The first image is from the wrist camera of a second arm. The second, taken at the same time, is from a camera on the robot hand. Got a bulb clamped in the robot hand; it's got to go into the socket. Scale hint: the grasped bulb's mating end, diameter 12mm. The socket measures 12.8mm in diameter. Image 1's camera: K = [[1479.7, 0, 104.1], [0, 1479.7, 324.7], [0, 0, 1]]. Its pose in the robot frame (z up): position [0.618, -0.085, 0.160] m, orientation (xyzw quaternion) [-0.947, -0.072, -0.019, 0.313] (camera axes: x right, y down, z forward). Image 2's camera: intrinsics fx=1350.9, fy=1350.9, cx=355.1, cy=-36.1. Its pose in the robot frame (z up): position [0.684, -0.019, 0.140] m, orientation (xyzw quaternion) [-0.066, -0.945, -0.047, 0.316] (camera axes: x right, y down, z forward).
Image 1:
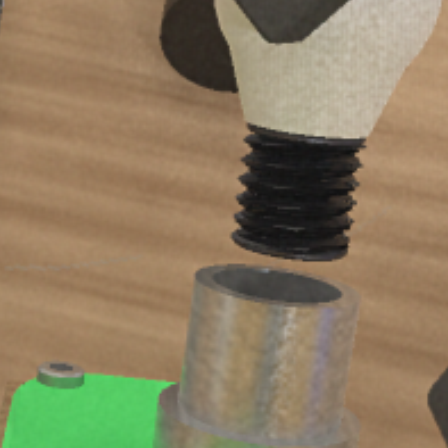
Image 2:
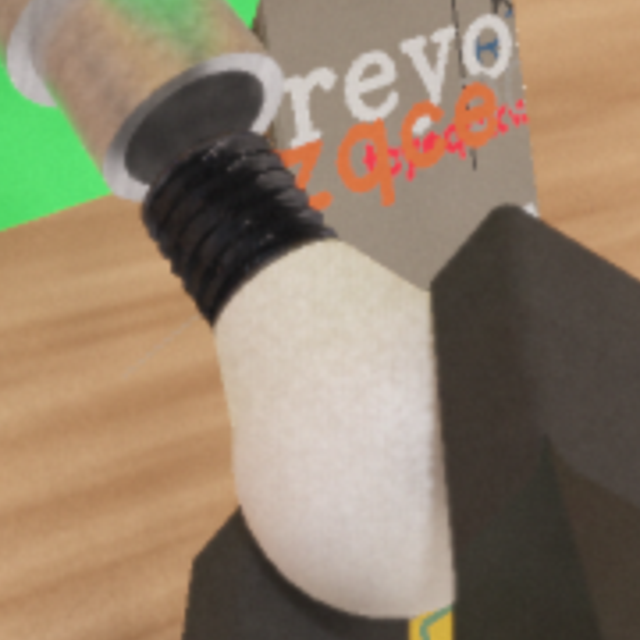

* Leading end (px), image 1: (288, 247)
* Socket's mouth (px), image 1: (277, 285)
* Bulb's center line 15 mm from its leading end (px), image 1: (311, 95)
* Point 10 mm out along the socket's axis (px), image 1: (291, 184)
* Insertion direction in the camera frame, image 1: [-0.11, 0.96, 0.27]
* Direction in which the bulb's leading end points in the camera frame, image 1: [-0.11, 0.96, 0.27]
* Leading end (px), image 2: (203, 179)
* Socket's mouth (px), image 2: (196, 128)
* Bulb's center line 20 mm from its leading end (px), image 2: (344, 383)
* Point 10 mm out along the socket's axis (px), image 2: (262, 221)
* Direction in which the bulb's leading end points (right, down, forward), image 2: [-0.56, -0.64, 0.53]
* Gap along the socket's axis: 3.4 mm
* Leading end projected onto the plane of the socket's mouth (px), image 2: (182, 148)
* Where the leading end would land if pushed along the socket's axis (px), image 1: (283, 281)
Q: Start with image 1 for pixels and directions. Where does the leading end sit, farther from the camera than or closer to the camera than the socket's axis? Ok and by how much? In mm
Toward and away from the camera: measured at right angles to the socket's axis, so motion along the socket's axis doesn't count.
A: 2.1 mm farther
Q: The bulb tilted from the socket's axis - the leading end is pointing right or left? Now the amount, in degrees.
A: 0.0 degrees
